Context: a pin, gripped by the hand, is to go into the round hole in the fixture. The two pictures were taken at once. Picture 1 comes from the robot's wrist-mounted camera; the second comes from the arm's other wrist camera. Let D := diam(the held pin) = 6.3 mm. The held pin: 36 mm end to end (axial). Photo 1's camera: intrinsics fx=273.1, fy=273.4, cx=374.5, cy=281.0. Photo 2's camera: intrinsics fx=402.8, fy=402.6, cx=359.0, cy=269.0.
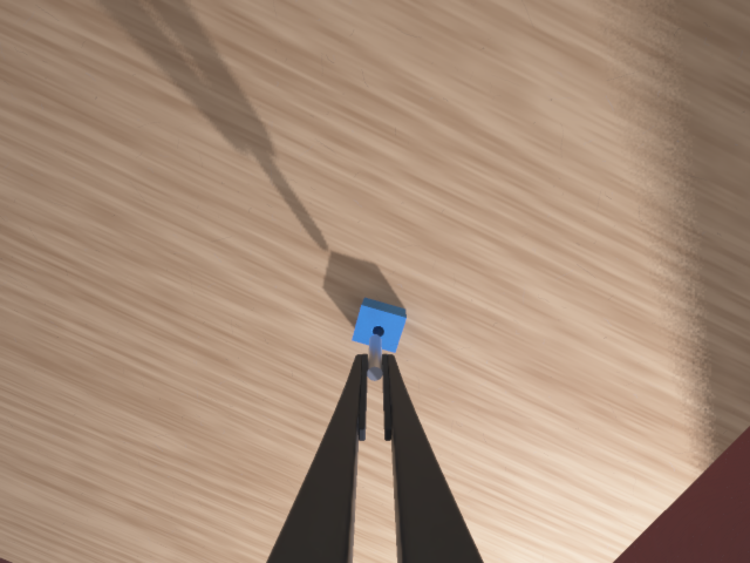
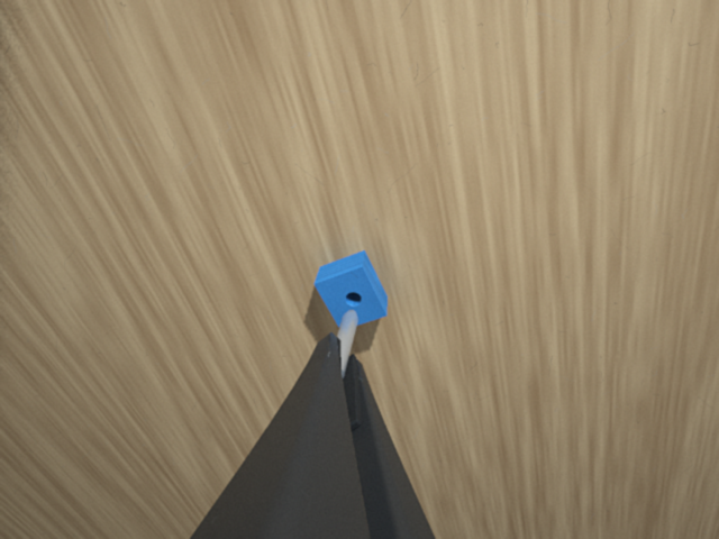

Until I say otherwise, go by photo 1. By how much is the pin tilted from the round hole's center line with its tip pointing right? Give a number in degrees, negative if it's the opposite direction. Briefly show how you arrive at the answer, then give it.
Tip at x=375, y=337
30 mm back along its center line: x=374, y=366
If it were straight, that would be at x=370, y=368
The difference has a component of 4.4 px right
At about 2.37 px/mm, that's 4.4 / 2.37 = 1.9 mm
Its back end leans asin(1.9 / 30) = 4° that way, so its tip points left
Answer: -4

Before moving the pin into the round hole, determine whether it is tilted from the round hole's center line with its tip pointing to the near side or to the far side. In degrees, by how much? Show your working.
If it were straight, the pin would be seen about 25° from end-on
It's seen about 24° from end-on
Its back end leans 25 - 24 = 1° to the near side, so its tip points to the far side
Answer: 1° to the far side

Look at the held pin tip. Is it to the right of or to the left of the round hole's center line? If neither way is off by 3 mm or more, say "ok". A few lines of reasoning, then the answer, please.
Tip at x=375, y=337, round hole at x=378, y=331
Gap along the axis ≈ 9.1 mm
Pushed straight in, it lands at x=376, y=330
Its miss has a component of 1.7 px left
Scale that way ≈ 1.78 px/mm
Offset = 1.7 / 1.78 = 1.0 mm
Answer: ok
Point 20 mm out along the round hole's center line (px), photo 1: x=375, y=348
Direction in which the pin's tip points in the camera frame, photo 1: [0.01, -0.21, 0.98]
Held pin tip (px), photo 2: x=351, y=313
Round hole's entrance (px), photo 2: x=353, y=299
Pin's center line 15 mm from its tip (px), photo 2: x=345, y=335
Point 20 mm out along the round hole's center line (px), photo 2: x=348, y=328
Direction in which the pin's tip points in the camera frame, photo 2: [0.14, -0.45, 0.88]
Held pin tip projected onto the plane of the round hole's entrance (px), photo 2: x=353, y=301

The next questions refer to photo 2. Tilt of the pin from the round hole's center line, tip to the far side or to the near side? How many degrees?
1° to the far side
